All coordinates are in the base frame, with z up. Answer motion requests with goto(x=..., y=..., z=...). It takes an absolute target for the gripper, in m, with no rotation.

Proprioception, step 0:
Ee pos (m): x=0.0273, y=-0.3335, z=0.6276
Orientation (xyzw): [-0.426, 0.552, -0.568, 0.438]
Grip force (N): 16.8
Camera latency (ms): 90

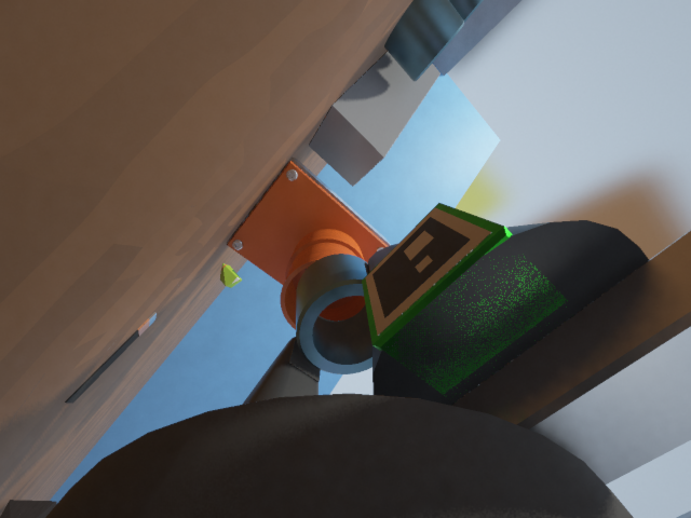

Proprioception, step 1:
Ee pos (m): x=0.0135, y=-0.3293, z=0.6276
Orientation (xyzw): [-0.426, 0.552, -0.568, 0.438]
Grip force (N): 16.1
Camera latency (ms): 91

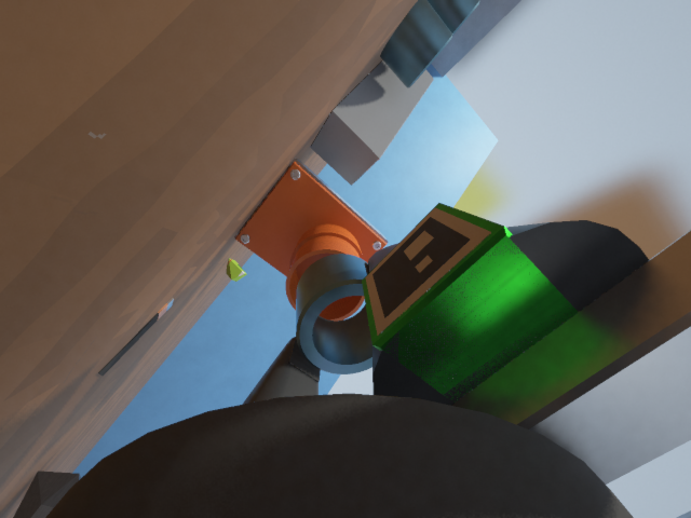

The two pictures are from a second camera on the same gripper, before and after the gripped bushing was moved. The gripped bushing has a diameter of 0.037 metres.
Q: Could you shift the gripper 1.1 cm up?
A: goto(x=0.0135, y=-0.3293, z=0.6386)
